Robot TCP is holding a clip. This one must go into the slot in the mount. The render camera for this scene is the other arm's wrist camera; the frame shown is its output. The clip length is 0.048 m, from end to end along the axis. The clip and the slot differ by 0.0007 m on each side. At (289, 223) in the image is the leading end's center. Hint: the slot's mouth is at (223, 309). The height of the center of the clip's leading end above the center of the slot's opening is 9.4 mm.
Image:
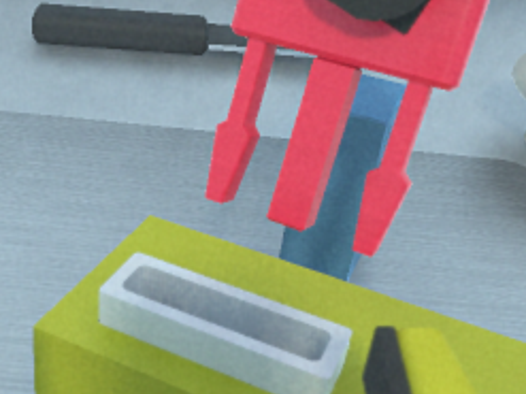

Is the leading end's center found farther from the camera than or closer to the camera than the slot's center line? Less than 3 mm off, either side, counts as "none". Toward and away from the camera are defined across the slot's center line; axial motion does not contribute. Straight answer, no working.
farther
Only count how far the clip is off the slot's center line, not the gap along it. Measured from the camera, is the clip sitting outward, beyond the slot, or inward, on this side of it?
Outward
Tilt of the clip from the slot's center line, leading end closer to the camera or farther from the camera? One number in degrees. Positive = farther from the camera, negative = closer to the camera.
-19
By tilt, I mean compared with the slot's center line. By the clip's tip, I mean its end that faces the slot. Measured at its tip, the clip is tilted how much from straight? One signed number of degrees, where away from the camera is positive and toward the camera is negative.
-19°
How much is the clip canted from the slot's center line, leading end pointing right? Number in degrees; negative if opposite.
-7
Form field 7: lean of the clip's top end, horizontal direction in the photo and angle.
Right, 7°
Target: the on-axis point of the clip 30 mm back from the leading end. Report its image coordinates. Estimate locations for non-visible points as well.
(342, 54)
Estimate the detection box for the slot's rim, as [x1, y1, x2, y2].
[118, 263, 333, 363]
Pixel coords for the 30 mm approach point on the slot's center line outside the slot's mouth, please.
(247, 149)
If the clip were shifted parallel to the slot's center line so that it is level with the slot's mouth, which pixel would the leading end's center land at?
(281, 266)
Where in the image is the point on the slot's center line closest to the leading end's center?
(230, 264)
